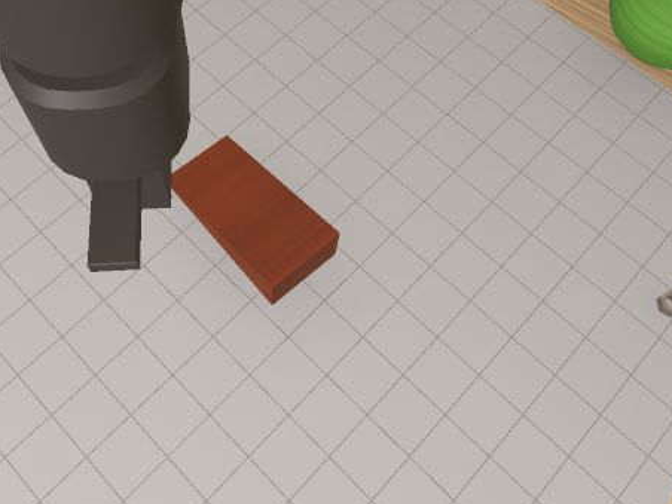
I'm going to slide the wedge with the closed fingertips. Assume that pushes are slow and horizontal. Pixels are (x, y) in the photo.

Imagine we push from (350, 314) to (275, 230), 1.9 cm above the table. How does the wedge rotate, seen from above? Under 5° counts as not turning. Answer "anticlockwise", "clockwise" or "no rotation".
no rotation
